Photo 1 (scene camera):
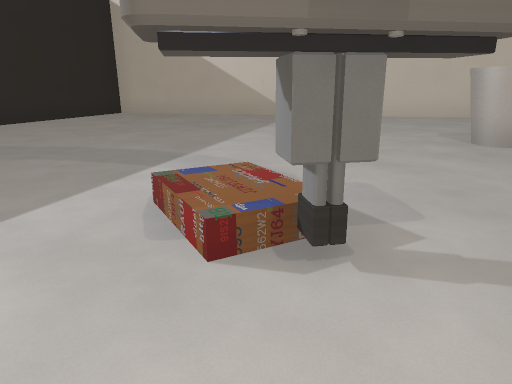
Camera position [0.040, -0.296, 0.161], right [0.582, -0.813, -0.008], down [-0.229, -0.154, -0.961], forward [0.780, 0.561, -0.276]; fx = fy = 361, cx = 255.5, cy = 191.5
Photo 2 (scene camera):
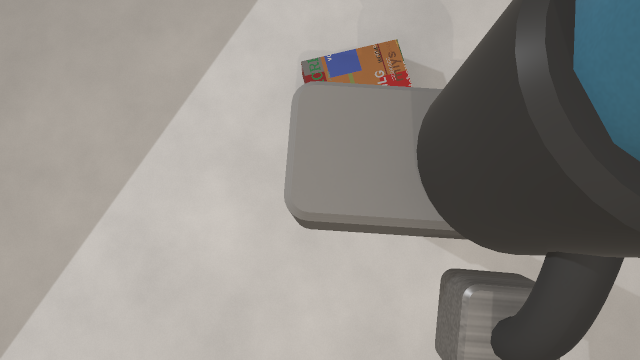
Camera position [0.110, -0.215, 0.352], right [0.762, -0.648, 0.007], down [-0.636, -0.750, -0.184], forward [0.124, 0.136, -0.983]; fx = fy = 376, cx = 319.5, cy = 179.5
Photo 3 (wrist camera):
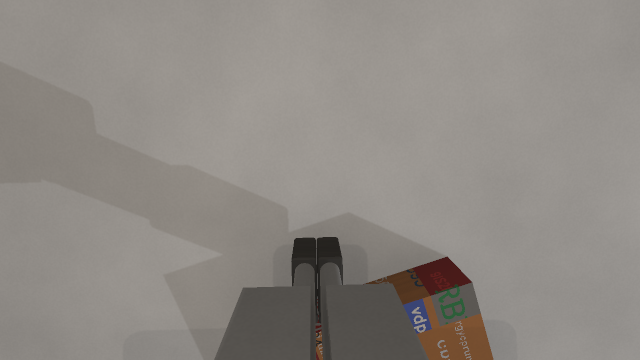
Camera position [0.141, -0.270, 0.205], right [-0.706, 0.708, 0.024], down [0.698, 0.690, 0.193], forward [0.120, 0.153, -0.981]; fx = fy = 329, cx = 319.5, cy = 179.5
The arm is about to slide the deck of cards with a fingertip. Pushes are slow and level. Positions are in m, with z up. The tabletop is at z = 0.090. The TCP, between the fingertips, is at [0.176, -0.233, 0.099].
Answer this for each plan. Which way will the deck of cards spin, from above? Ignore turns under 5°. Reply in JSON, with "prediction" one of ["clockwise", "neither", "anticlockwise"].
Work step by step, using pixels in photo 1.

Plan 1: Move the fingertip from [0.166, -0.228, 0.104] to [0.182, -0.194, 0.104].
Center of mass: [232, 198]
Path: [298, 229] to [256, 205]
The line of the push goes through the center of mass.
That leaves almost no lever to turn it.
Answer: {"prediction": "neither"}
